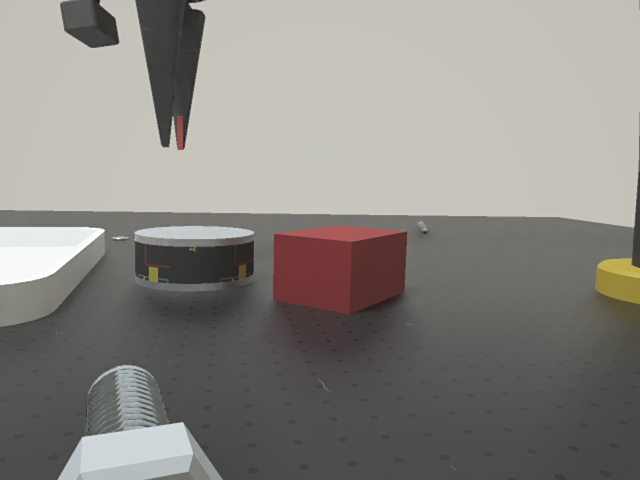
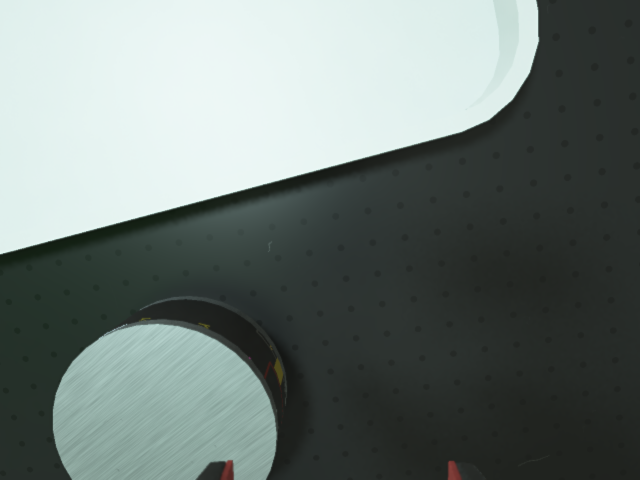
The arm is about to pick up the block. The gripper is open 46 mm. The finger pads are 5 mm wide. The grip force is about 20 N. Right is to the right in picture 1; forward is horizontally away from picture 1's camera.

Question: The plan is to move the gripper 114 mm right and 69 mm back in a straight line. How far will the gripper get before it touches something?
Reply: All the way
